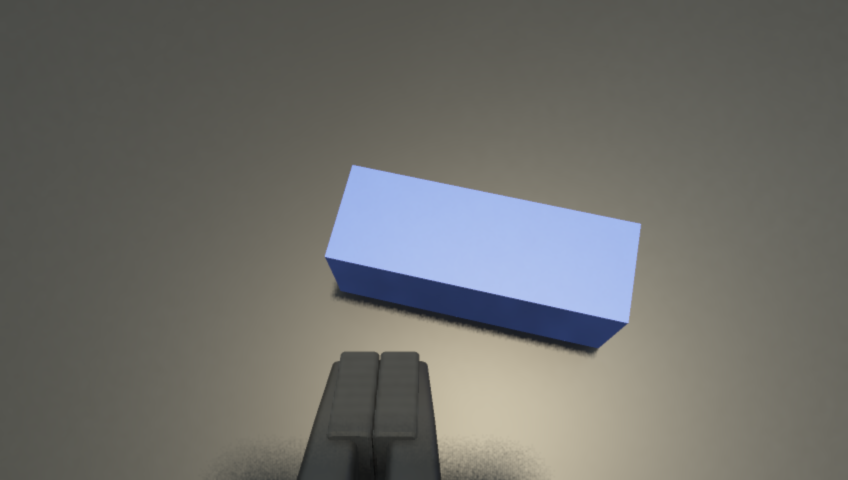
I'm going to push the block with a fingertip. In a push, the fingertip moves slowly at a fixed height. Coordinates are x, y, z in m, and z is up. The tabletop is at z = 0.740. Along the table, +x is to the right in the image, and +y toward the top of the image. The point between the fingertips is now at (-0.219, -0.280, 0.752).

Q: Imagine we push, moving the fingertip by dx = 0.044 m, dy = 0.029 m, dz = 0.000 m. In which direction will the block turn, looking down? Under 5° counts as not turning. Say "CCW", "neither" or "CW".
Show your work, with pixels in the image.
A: The push goes from (381, 378) to (593, 236).
In the image, it goes mostly right.
The center of mass is at (479, 259).
The push's line passes below the center of mass.
Pushing right, below the center of mass, turns it counterclockwise.
Answer: CCW
